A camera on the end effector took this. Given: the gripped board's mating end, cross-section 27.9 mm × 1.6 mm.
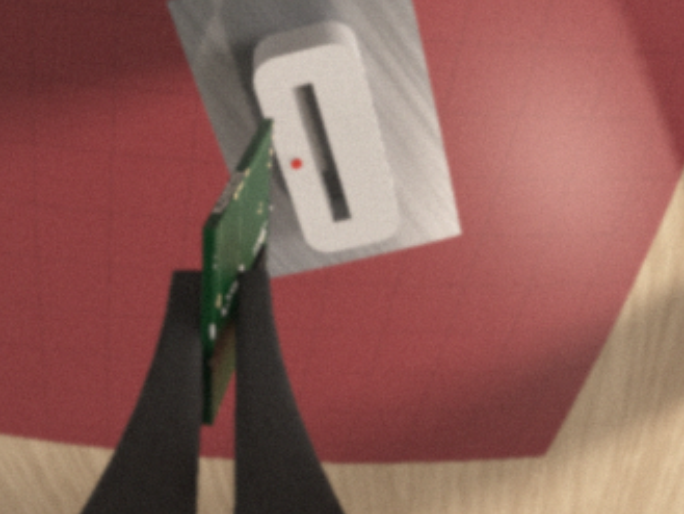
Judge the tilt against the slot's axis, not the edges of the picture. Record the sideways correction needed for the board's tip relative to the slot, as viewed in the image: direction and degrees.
Left, 9°
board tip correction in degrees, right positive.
-9
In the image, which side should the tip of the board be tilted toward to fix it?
Left
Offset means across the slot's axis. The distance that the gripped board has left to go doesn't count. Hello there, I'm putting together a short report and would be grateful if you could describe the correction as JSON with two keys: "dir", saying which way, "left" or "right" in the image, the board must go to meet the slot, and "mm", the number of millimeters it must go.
{"dir": "right", "mm": 9.7}
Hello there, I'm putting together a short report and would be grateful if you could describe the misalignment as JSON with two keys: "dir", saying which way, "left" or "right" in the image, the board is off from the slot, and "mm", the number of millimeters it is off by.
{"dir": "left", "mm": 9.7}
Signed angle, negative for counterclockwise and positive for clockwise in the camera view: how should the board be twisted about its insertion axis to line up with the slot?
-16°
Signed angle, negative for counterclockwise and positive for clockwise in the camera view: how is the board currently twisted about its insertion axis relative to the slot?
16°
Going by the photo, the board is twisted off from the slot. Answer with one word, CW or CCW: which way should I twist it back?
CCW
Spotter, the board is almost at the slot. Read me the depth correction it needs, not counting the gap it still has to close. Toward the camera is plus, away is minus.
+1.3 mm
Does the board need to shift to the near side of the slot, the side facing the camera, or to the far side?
near
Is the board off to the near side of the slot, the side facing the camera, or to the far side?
far
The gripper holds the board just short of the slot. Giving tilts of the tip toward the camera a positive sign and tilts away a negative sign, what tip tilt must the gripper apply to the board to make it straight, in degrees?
+18°
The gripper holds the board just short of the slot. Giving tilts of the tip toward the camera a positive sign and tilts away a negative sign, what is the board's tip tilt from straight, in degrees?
-18°
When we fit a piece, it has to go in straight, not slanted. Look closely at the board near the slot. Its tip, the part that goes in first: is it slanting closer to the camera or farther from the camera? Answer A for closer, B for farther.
B
